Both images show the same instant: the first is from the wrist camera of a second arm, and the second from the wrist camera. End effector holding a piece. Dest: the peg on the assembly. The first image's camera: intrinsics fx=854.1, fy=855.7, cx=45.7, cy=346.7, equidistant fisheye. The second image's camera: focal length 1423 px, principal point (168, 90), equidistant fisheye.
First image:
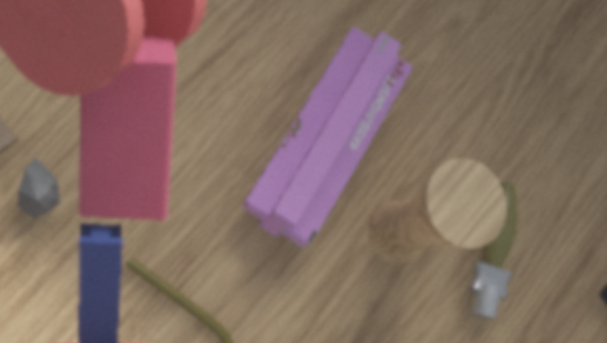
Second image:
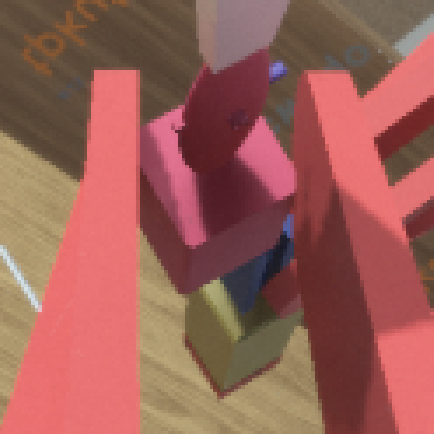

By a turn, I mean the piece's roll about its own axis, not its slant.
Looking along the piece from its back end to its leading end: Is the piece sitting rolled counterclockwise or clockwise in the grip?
Counterclockwise
